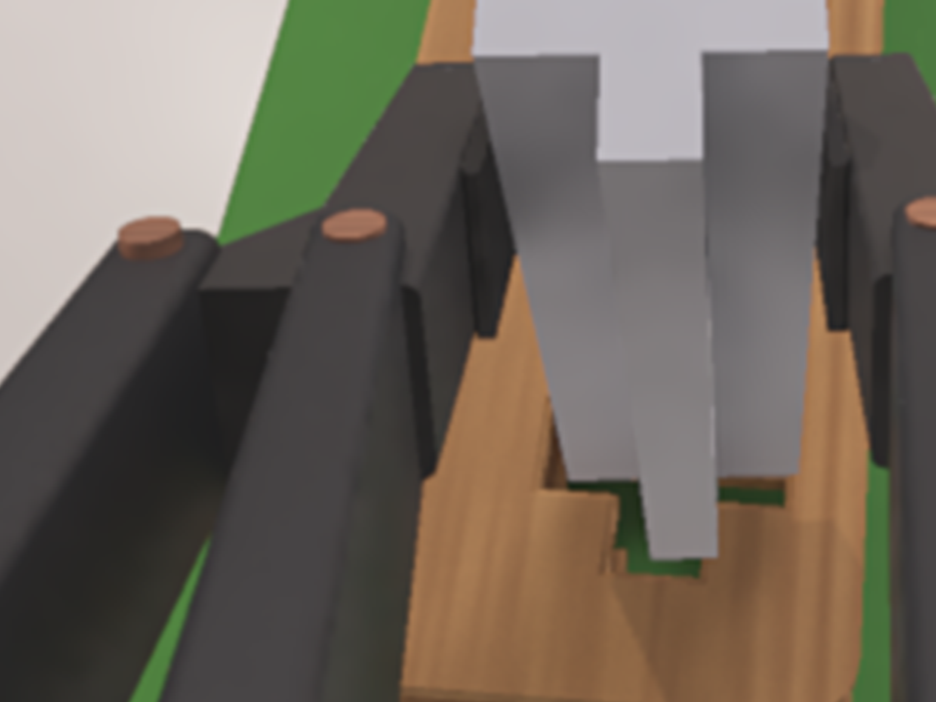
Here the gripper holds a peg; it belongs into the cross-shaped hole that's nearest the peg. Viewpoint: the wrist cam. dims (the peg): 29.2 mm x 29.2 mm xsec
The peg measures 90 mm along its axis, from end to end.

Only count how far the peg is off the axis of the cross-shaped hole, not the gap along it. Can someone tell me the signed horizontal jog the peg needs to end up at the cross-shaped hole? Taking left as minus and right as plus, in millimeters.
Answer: -2 mm
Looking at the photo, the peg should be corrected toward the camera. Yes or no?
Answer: No
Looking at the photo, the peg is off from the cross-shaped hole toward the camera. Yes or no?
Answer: Yes
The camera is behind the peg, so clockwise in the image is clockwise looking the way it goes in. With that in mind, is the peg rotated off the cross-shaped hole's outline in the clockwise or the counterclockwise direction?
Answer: It's rotated off in the counterclockwise direction.
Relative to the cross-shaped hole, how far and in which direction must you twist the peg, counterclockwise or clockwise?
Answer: Twist it 6° clockwise.
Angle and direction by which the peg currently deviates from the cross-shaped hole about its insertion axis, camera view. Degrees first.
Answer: 6° counterclockwise
